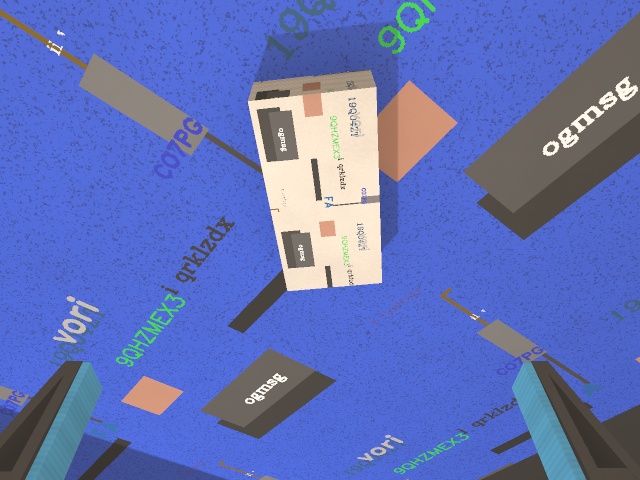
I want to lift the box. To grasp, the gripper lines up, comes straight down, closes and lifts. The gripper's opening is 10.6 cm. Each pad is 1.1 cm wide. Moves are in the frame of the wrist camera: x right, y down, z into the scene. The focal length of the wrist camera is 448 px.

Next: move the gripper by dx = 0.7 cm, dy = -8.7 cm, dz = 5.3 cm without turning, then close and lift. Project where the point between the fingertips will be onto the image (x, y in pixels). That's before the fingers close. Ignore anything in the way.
[332, 97]

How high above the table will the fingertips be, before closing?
1.1 cm

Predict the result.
It's held firmly, and lifts cleanly.

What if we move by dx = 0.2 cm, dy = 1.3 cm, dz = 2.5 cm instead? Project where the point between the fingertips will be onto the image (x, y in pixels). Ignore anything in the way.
[318, 390]

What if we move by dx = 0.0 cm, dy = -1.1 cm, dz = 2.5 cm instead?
[311, 315]

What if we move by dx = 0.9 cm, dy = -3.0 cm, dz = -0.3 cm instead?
[344, 254]

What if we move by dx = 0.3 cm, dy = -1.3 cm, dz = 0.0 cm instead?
[320, 322]

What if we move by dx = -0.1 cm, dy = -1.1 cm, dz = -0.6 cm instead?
[303, 335]

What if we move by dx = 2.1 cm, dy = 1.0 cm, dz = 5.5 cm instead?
[369, 356]
